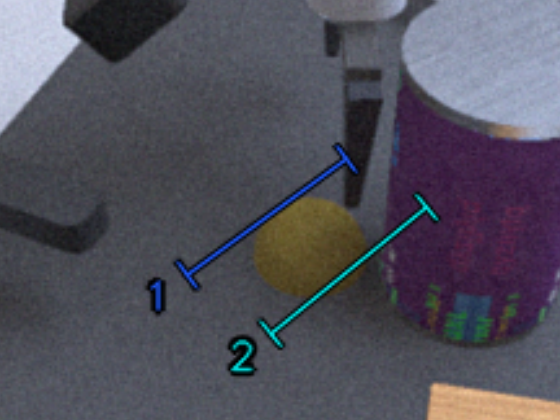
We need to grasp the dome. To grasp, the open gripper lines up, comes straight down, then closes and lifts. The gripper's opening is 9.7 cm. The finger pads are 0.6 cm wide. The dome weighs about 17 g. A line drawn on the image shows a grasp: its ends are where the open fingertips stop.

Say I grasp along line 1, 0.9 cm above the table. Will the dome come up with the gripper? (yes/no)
no
